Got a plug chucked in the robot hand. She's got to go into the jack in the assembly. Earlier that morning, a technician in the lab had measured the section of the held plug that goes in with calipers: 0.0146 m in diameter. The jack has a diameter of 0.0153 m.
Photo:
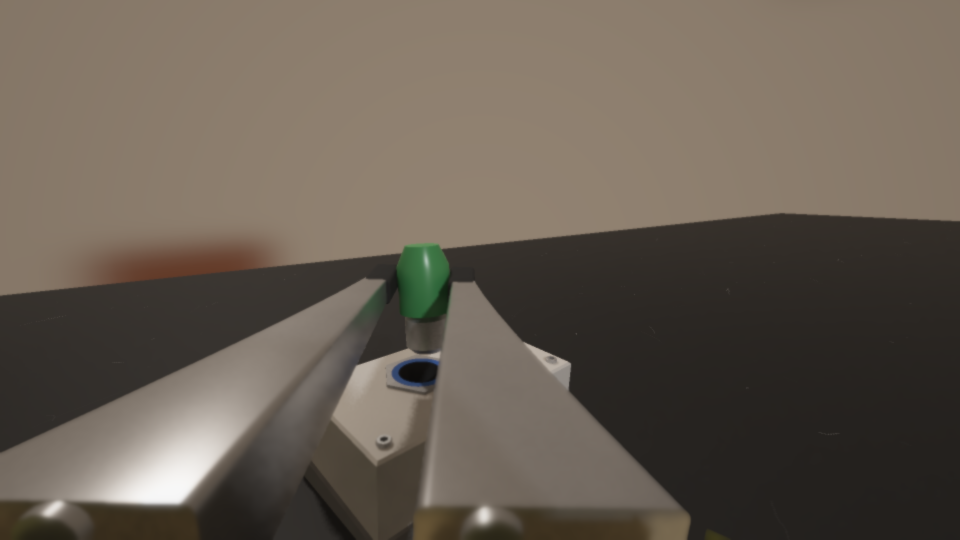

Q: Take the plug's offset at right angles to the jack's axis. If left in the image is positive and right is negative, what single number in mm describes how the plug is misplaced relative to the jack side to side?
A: -3 mm
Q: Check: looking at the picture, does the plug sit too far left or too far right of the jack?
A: Too far right
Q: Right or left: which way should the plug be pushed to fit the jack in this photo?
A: It should be pushed to the left.
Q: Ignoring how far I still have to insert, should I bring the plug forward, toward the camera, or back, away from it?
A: I should bring it forward.
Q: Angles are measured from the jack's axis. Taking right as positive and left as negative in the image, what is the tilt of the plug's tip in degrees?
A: 4°
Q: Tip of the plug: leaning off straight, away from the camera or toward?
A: Toward
